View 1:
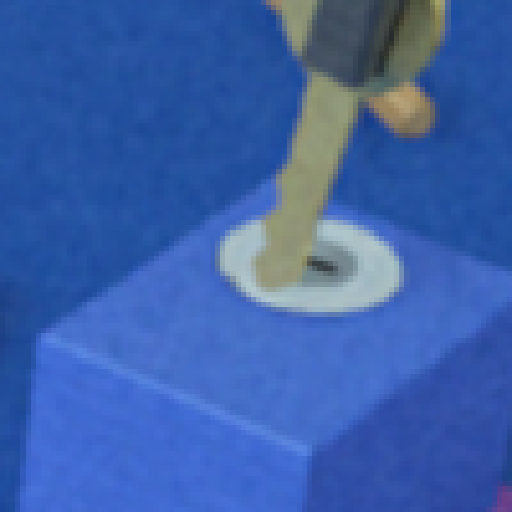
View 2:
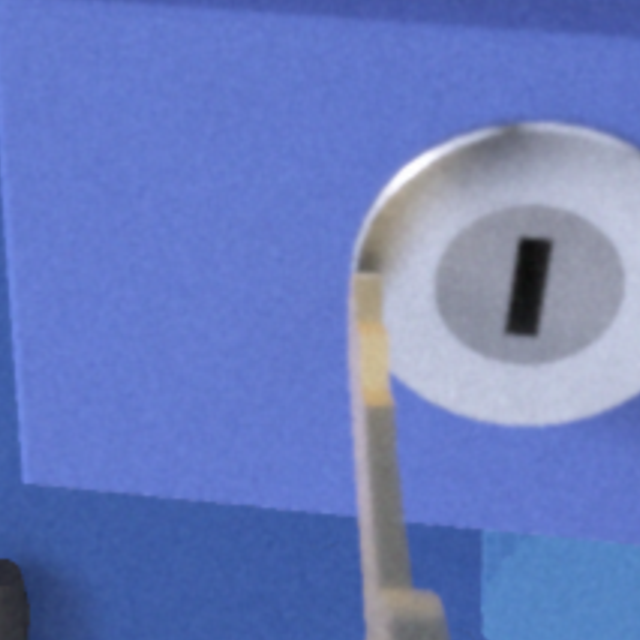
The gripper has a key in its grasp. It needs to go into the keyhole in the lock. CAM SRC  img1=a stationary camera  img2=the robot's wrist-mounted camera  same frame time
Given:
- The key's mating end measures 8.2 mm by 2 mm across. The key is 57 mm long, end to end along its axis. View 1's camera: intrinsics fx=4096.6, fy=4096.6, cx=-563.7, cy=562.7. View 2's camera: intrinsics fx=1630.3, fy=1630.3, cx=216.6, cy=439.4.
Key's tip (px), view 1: (266, 287)
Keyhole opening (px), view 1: (309, 261)
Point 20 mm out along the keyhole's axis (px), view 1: (327, 142)
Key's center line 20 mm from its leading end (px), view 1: (308, 167)
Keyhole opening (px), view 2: (528, 287)
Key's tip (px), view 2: (363, 286)
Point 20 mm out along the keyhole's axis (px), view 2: (532, 450)
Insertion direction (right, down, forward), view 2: [0.14, -0.61, 0.78]
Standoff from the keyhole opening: 1.3 mm
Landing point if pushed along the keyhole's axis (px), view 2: (364, 276)
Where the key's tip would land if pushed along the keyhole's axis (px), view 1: (265, 294)

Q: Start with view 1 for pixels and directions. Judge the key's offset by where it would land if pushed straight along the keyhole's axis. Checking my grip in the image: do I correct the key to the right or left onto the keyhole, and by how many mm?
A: Right, 5.6 mm

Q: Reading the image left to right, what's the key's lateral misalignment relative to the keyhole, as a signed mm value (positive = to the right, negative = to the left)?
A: -5.6 mm

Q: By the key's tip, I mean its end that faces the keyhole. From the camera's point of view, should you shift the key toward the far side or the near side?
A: The far side

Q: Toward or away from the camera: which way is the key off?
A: Toward the camera

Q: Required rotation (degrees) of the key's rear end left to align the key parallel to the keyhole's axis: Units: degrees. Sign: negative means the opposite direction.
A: +10

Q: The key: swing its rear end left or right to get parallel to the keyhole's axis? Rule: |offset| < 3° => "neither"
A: Left

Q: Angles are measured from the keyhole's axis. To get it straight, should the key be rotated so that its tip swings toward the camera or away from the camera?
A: Away from the camera

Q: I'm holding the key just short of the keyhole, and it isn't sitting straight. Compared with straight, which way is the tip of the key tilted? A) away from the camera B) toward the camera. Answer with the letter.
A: B
